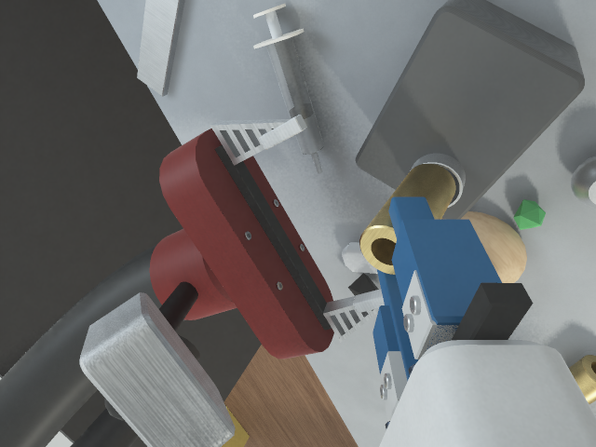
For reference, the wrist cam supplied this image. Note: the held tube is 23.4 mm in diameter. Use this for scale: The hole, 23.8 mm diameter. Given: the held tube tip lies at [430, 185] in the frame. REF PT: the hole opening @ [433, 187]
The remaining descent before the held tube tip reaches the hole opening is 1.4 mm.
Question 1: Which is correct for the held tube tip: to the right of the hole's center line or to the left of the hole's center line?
left
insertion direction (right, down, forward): [0.44, -0.56, 0.70]
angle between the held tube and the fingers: 32.9°

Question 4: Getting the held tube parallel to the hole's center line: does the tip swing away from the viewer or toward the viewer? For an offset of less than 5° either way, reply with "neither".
neither
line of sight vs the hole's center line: 31.7°

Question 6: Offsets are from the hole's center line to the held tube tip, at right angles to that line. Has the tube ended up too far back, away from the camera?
No

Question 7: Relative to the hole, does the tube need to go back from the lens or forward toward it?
Back from the lens, 1 mm.
